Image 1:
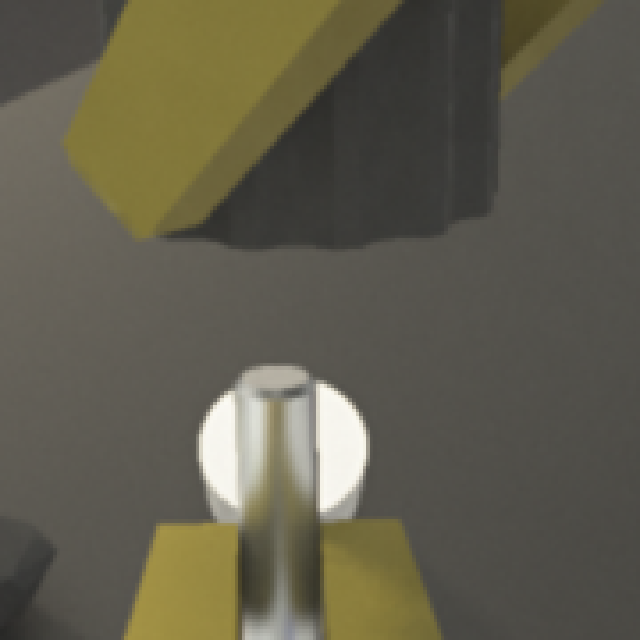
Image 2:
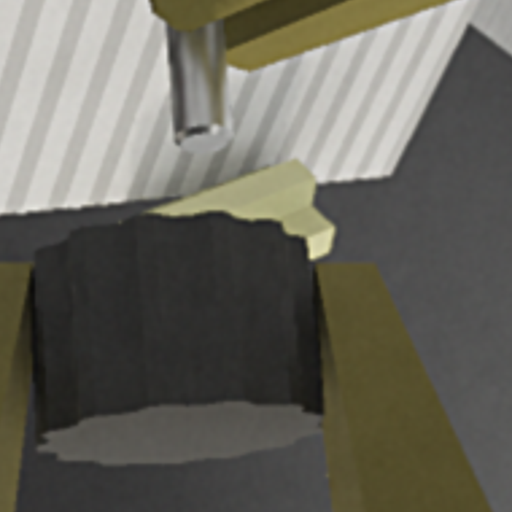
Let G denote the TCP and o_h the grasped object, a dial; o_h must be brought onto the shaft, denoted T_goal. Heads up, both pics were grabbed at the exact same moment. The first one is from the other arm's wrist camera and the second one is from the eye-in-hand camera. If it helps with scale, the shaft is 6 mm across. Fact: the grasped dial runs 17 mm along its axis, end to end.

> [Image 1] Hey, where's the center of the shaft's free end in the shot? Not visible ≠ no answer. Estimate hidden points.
(275, 377)
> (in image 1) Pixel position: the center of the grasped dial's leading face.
(303, 195)
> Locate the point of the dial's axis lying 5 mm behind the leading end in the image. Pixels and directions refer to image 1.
(302, 124)
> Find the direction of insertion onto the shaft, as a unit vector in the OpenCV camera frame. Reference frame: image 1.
[0.02, 0.92, 0.40]
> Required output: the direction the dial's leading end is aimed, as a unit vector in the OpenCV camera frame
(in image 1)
[0.01, 0.91, 0.41]
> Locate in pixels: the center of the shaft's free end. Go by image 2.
(204, 143)
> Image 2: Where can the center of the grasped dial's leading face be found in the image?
(169, 261)
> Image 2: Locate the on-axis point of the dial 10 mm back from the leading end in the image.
(177, 361)
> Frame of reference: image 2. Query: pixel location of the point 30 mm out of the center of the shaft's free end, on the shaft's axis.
(230, 441)
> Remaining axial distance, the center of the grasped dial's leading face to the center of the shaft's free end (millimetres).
12.0 mm
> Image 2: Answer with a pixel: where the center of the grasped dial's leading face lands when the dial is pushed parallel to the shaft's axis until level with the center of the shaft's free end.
(160, 146)
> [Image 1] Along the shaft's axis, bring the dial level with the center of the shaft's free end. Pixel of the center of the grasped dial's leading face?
(306, 358)
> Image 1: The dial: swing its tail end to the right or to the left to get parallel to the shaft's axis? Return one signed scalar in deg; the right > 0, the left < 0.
0
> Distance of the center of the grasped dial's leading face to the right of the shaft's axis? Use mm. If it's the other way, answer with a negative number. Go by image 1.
2.2
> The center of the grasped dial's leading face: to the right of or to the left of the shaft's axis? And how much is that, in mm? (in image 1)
2.2 mm right
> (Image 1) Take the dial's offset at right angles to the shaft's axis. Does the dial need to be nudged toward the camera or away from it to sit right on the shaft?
Toward it
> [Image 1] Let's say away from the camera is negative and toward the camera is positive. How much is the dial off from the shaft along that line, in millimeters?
-3.7 mm
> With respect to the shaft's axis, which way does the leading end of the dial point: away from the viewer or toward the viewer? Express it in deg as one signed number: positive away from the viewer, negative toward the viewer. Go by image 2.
0
